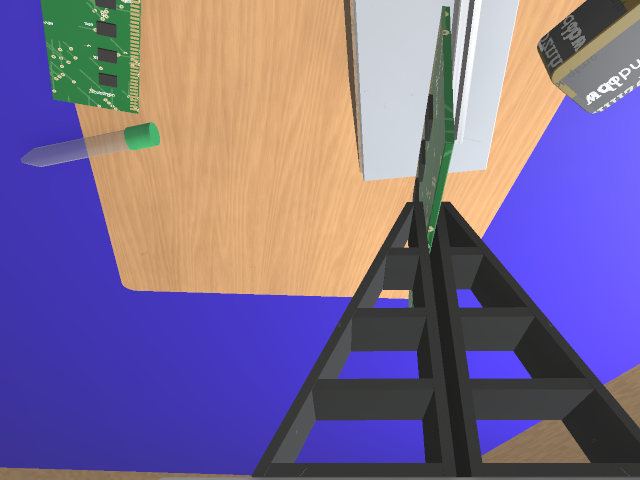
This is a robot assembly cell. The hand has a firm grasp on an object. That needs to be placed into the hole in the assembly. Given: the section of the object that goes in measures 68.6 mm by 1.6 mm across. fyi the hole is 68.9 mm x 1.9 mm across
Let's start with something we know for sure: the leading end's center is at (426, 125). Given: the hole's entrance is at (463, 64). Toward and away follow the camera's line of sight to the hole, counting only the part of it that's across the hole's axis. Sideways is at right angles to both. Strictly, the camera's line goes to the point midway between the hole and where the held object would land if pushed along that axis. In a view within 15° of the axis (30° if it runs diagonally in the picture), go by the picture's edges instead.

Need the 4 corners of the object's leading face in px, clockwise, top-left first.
(441, 11), (448, 11), (416, 205), (411, 204)

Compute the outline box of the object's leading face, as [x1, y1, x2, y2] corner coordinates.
[411, 11, 448, 205]

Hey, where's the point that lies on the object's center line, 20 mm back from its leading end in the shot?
(426, 184)

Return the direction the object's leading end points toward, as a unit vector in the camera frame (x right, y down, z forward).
[0.10, -0.82, 0.57]

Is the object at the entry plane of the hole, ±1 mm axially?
no

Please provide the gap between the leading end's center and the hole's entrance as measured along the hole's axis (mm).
46.2

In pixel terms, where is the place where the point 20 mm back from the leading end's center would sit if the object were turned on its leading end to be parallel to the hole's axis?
(439, 182)

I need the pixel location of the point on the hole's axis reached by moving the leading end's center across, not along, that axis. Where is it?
(495, 163)

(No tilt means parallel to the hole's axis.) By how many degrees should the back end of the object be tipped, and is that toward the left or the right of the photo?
9°, toward the right.

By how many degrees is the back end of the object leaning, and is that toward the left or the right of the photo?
9°, toward the left.

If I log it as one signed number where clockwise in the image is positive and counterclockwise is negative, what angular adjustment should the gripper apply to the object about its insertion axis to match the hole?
-4°

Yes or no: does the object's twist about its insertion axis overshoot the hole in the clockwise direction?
Yes

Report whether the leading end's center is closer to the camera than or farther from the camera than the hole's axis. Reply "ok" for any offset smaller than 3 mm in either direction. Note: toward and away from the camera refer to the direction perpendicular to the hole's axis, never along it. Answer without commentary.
closer

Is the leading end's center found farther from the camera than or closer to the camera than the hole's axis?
closer
